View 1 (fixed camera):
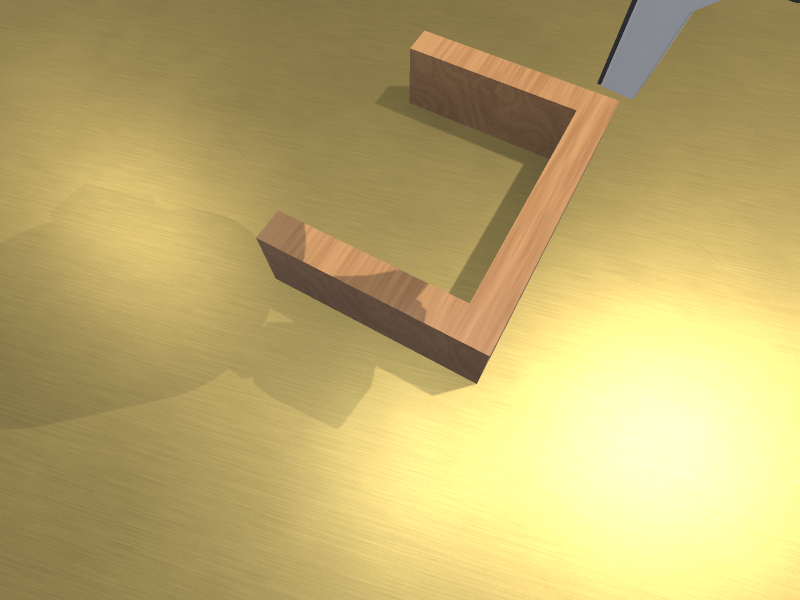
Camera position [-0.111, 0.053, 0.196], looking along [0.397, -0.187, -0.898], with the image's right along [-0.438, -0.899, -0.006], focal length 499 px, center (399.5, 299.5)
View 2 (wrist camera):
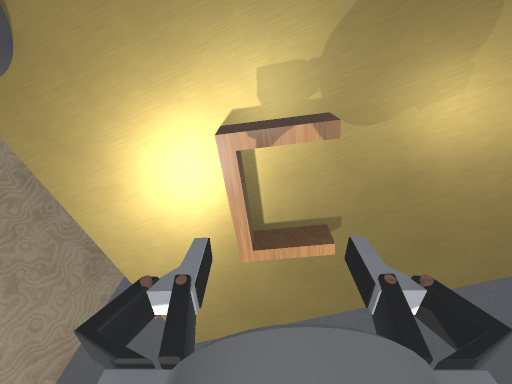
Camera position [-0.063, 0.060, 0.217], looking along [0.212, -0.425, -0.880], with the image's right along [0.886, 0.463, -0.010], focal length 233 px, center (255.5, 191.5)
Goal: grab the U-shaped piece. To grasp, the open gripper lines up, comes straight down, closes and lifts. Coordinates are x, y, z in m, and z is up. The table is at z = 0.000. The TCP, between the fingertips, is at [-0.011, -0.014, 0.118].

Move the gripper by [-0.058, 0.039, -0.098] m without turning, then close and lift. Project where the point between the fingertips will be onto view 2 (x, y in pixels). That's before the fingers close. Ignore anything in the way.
[232, 105]

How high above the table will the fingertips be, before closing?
0.020 m

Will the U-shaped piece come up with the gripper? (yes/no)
no

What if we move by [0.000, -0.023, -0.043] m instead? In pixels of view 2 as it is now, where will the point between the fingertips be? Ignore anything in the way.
[259, 229]

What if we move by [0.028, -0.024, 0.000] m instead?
[298, 290]
